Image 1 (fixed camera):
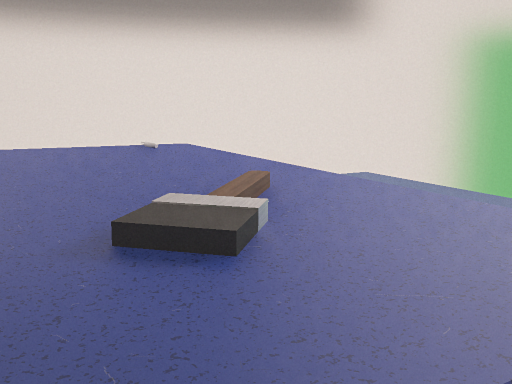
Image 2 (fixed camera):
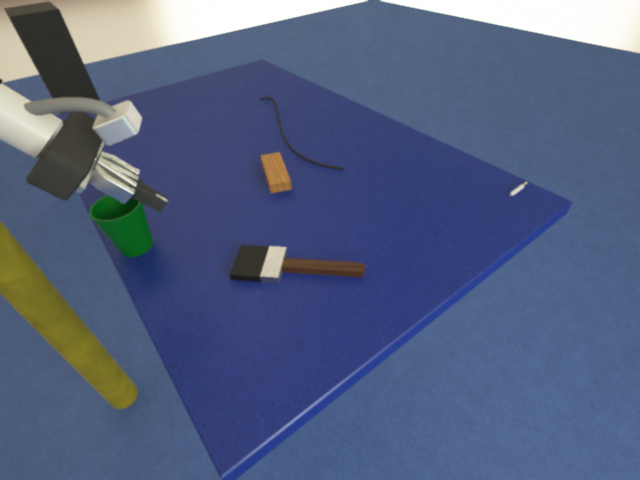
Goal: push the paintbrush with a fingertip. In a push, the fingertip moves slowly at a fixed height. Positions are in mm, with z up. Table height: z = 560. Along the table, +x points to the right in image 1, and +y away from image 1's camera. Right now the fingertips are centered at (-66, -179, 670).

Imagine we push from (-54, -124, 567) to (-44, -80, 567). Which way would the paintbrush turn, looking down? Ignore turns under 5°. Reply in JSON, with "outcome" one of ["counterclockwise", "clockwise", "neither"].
{"outcome": "neither"}
